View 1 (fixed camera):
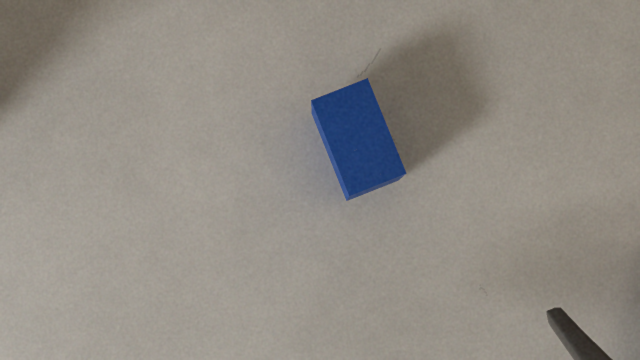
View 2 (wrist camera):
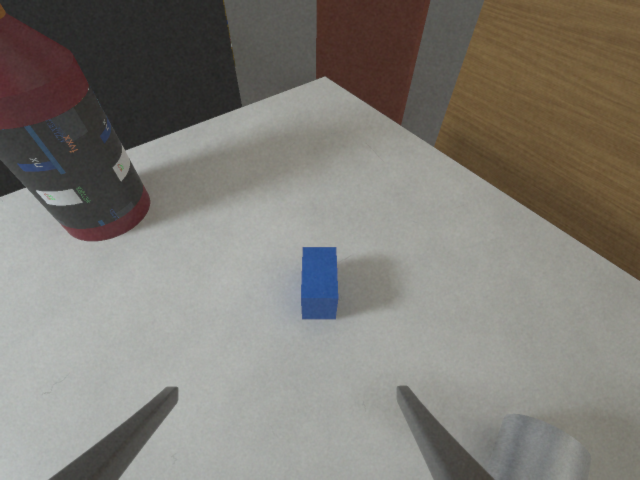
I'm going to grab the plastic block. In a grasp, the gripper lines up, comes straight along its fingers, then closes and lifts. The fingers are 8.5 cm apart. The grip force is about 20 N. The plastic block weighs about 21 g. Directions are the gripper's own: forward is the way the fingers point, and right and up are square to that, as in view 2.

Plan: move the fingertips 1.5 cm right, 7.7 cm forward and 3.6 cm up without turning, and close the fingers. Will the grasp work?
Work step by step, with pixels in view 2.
Open fingertips: (253, 273) and (391, 274)
Their height above the table: 2.5 cm
Way in: clear.
The fingers overlap it by 0.8 cm from their tips.
Width at the pads: 2.1 cm
Once gripped, the pads press on it head-on.
Weight: about 21 g
Center of mass: (319, 283)
The pads can hold that.
Answer: Yes

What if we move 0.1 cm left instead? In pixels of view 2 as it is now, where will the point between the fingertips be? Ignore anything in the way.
(284, 393)

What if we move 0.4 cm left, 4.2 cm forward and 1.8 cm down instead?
(286, 386)

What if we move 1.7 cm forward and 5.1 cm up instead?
(291, 258)

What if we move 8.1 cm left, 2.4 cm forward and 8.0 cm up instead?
(110, 191)

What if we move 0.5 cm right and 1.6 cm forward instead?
(302, 375)

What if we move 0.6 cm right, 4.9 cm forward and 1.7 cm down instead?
(305, 379)
